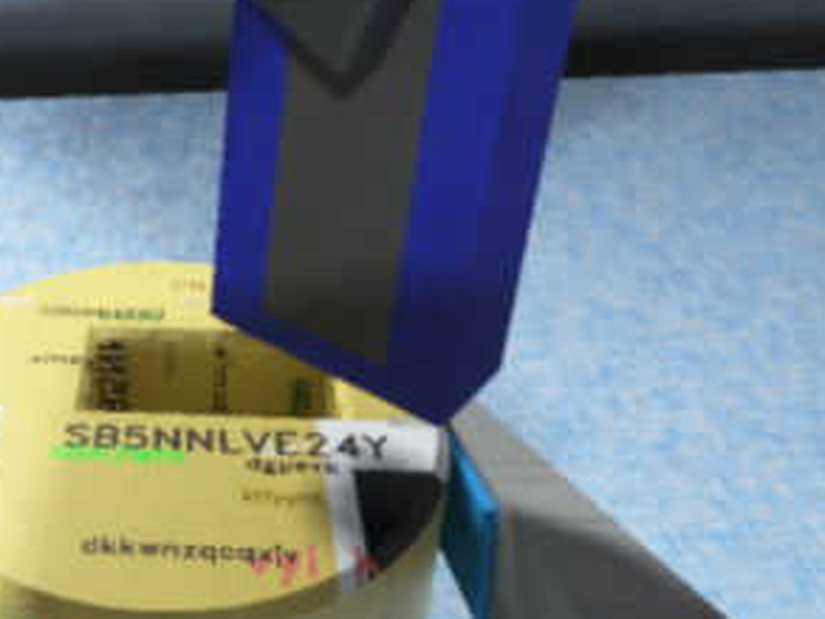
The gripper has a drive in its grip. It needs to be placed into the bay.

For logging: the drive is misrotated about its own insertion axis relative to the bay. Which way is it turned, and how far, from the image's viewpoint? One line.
clockwise 37.4 degrees
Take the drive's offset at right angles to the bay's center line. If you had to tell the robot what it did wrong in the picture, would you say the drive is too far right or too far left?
I'd say it's too far right.
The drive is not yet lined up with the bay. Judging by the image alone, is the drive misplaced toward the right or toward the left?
Toward the right
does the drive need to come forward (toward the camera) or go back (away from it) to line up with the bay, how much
back, 10 mm
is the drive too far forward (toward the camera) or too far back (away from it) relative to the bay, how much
too far forward, 10 mm
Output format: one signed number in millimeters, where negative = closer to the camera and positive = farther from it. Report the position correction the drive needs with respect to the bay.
10
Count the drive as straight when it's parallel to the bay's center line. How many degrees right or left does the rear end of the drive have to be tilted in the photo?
2.9° left.
